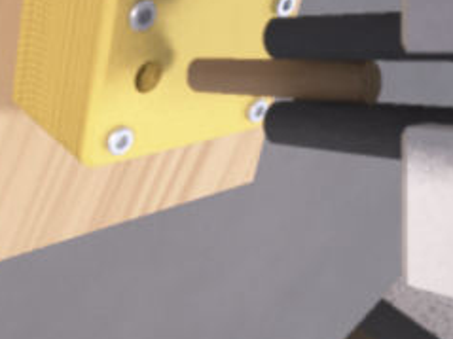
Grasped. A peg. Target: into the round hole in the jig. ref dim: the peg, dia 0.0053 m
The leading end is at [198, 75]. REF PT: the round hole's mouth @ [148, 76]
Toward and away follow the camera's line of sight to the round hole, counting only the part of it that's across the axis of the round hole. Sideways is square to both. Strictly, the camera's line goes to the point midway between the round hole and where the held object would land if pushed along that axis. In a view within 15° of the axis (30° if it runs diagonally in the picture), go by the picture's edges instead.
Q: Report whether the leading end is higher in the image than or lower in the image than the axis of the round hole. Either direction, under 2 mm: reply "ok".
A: higher

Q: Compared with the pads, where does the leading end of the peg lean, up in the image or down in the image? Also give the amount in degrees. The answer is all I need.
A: 0°

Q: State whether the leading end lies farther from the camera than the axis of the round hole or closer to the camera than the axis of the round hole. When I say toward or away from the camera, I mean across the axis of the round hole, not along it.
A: farther

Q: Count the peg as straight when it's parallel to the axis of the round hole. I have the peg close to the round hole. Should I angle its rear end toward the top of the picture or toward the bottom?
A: Bottom

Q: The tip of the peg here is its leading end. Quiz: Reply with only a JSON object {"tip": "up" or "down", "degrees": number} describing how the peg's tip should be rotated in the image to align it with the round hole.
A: {"tip": "up", "degrees": 20}
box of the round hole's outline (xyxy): [134, 60, 162, 93]
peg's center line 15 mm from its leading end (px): [282, 78]
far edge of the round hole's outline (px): [158, 82]
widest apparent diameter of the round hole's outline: 36 px
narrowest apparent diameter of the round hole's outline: 24 px
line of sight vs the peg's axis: 49°
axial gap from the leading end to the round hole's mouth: 5.7 mm
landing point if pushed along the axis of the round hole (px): [173, 60]
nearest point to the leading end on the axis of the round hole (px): [172, 92]
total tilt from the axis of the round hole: 22°
